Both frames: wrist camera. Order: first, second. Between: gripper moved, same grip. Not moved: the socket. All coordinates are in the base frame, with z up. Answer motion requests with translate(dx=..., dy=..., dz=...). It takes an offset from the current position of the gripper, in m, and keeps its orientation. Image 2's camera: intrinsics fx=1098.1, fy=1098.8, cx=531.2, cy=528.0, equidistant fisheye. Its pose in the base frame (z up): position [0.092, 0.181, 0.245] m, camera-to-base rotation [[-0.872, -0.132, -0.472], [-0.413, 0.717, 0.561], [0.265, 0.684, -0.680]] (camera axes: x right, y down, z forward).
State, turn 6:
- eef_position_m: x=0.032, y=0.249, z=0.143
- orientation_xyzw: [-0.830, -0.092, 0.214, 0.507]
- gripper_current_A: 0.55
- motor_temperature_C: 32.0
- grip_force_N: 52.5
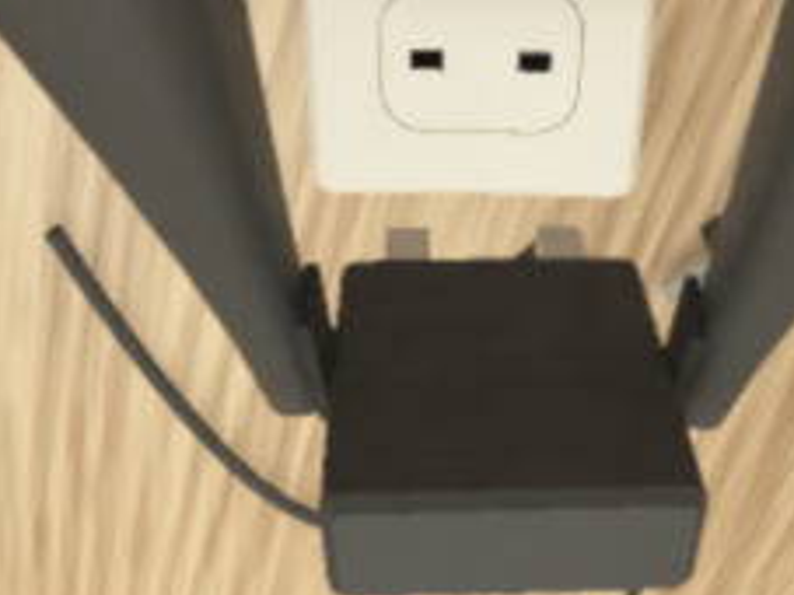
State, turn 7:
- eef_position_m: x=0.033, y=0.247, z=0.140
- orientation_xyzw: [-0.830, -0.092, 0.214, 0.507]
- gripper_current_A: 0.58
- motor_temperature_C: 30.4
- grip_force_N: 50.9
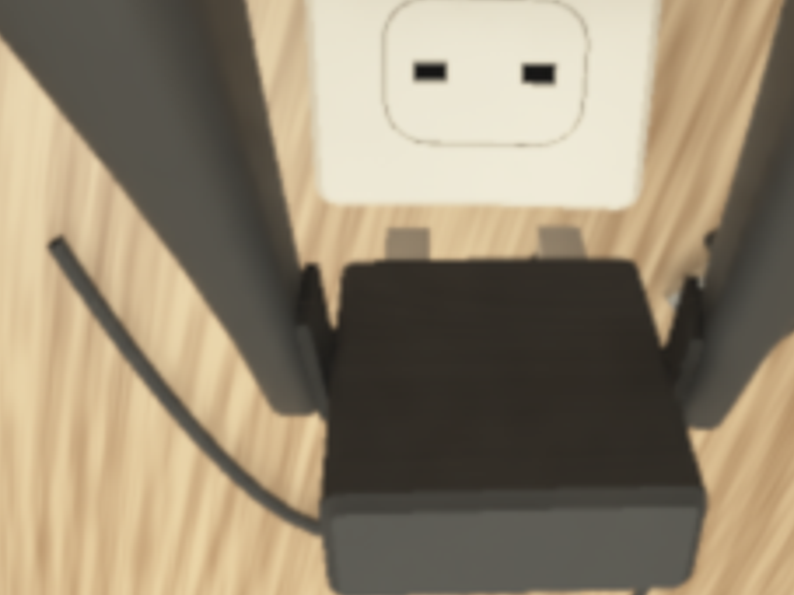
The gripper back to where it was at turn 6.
translate(dx=-0.001, dy=0.002, dz=0.003)
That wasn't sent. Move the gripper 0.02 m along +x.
translate(dx=0.020, dy=0.000, dz=0.000)
